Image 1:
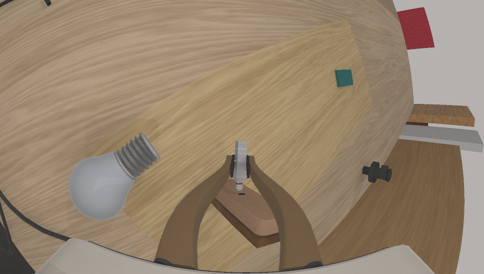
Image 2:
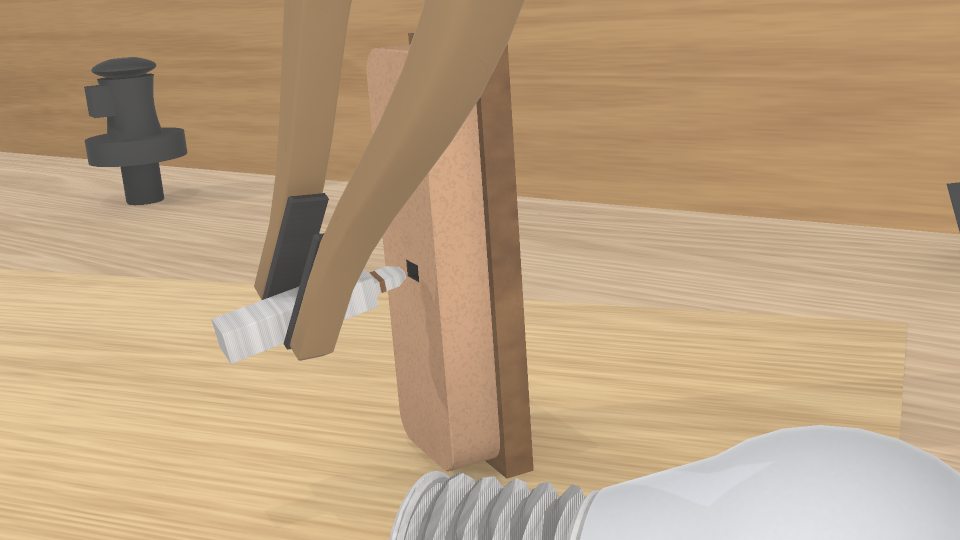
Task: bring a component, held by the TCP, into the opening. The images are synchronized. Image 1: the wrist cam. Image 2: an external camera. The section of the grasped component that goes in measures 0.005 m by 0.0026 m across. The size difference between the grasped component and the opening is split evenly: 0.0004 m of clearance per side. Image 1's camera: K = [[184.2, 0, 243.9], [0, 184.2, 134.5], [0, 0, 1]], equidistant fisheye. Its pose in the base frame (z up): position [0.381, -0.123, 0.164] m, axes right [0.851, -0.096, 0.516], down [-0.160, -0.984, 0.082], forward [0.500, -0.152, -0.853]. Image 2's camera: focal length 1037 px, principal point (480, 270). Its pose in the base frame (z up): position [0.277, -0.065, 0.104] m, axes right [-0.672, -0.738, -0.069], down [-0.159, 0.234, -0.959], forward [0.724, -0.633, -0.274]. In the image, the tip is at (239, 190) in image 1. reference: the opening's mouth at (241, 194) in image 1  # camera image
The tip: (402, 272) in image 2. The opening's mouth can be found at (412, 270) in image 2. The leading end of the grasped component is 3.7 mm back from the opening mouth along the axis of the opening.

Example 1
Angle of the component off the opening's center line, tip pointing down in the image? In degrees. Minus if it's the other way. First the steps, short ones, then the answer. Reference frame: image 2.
Tip at (402, 272)
30 mm back along its center line: (263, 325)
If it were straight, that would be at (258, 301)
The difference has a component of 24.3 px down in the image
At about 5.2 px/mm, that's 24.3 / 5.2 = 4.7 mm
Its back end leans asin(4.7 / 30) = 9° that way, so its tip points up in the image
Final answer: -9
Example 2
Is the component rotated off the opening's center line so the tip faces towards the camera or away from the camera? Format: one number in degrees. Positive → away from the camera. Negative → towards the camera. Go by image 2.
-3
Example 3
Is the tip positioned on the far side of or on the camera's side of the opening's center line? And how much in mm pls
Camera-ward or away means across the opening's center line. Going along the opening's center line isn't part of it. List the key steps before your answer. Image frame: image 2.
Image 2: tip at (402, 272), opening at (412, 270)
Image 1: tip at (239, 190), opening at (241, 194)
Let g be the gap along the axis, d the offset away from image 2's camera, and s the offset downward in image 2
s ≈ -0.1 mm
In image 2 it looks 2.1 mm out along the axis: 0.93 g + 0.36 d = 2.1
In image 1 it looks -2.4 mm across the axis (right is positive): 0.64 d - 0.77 s = -2.4
Solving: g = 3.8 mm, d = -3.9 mm
Final answer: 3.9 mm to the camera's side
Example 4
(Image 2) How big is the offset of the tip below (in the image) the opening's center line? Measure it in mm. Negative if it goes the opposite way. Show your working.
Tip at (402, 272), opening at (412, 270)
Gap along the axis ≈ 3.7 mm
Pushed straight in, it lands at (419, 269)
Its miss has a component of 0.4 px up in the image
Scale that way ≈ 4.84 px/mm
Offset = 0.4 / 4.84 = 0.1 mm
Final answer: -0.1
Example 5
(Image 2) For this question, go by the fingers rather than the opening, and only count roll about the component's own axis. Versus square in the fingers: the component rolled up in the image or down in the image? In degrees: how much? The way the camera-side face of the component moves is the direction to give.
21° up
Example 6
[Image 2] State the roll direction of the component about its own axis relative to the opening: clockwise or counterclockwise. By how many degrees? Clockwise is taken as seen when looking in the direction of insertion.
10° clockwise
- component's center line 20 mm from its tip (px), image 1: (240, 165)
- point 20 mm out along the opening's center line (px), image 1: (244, 170)
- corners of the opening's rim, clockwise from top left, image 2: (406, 260), (417, 266), (418, 281), (407, 275)
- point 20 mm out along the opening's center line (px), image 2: (321, 289)
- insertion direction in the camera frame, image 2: [0.89, -0.18, 0.42]
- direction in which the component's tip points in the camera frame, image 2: [0.87, -0.34, 0.37]
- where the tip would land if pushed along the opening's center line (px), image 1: (238, 194)
